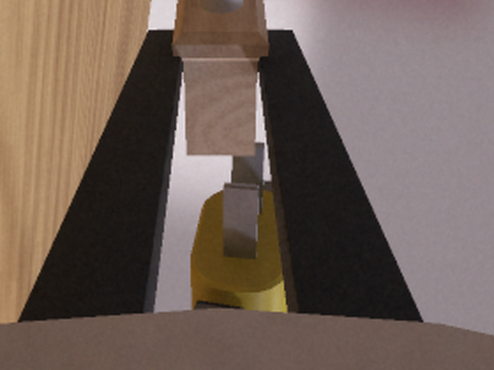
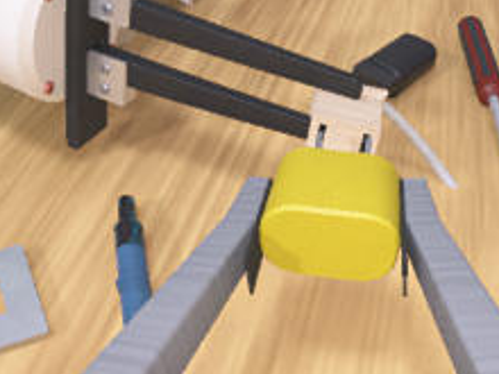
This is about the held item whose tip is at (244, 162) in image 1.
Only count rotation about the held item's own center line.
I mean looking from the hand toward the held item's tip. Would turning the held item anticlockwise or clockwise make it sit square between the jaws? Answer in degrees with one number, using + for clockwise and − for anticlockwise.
-6
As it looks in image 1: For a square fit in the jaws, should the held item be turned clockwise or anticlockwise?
Clockwise
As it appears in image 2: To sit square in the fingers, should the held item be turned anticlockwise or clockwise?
Anticlockwise
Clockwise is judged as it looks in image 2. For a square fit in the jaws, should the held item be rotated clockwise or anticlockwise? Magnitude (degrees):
6° anticlockwise
